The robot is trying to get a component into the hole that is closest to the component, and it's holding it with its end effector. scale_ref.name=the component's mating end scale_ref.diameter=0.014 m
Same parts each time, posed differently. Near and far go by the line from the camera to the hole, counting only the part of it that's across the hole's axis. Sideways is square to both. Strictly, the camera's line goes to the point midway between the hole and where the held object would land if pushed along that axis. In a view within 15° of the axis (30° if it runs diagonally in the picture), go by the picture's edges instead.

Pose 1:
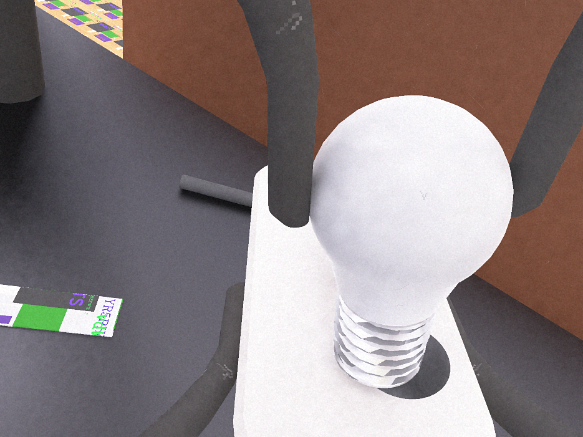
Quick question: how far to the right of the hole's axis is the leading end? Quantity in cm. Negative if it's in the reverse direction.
-0.40
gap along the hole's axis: 0.12 cm

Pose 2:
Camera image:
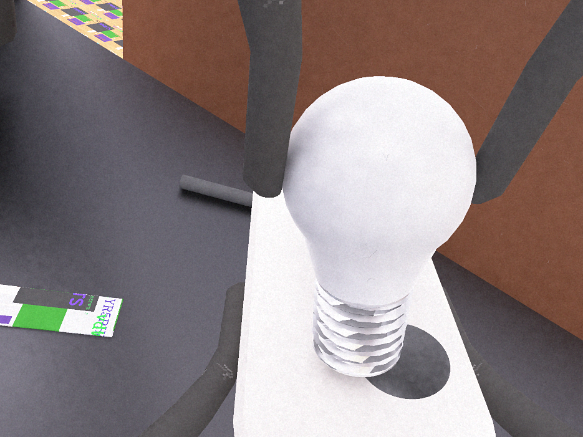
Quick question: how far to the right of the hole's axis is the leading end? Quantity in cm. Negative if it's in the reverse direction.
-0.72
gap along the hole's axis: 0.23 cm

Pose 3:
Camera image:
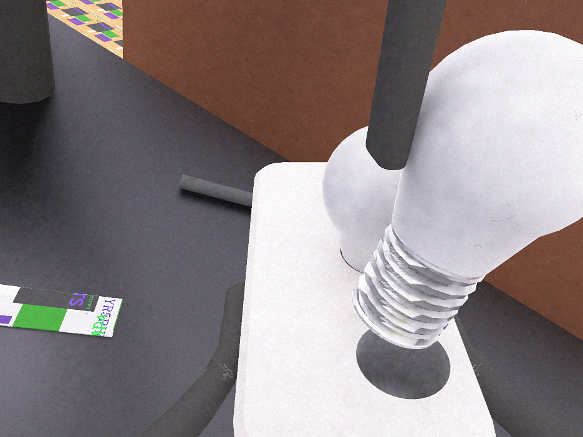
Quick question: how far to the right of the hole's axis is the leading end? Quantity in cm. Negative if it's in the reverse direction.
-0.26
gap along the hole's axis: 0.93 cm

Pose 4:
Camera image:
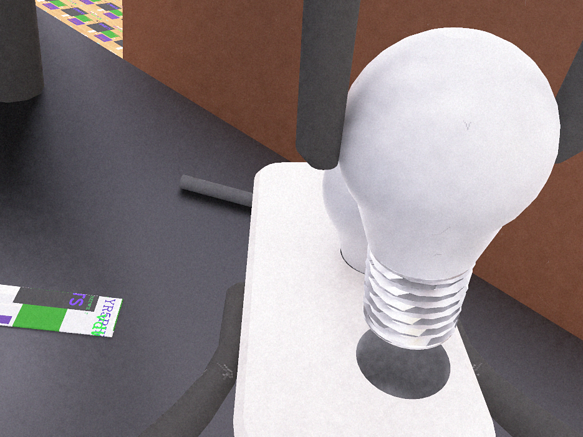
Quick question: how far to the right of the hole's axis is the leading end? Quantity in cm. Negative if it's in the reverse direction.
-0.06
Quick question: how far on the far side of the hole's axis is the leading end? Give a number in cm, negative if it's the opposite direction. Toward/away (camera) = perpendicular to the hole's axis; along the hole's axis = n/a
0.14
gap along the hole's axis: 0.83 cm

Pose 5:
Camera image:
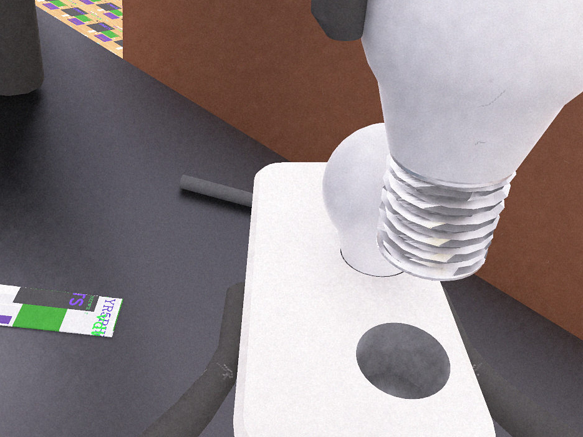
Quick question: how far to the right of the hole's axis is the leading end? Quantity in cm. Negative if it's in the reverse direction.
0.00
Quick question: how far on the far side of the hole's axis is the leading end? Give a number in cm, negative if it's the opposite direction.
0.00
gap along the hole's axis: 2.26 cm

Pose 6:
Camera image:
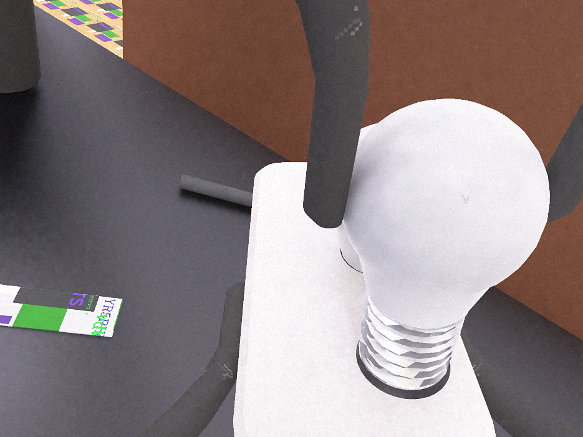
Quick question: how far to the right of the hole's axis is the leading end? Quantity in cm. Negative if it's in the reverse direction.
-0.01
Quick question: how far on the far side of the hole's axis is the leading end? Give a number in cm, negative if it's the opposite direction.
0.01
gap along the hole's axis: 0.09 cm

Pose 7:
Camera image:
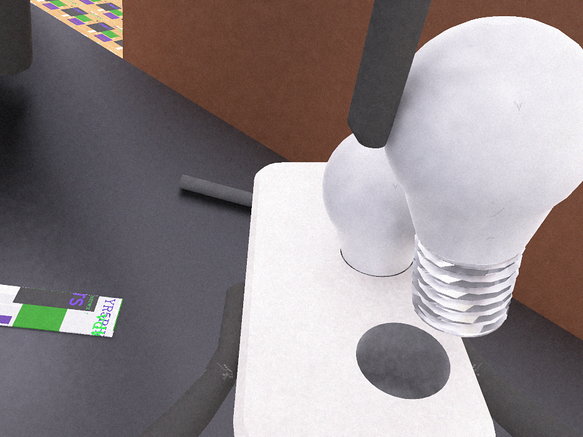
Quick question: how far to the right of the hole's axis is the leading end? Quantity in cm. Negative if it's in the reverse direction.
0.56
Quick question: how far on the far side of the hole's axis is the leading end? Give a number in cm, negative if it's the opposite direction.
0.58
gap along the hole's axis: 0.90 cm

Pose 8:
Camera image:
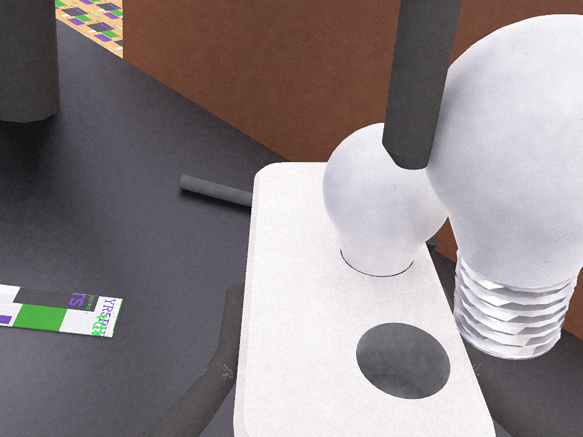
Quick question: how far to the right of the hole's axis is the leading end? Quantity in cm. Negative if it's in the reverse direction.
1.17
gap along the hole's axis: 1.08 cm
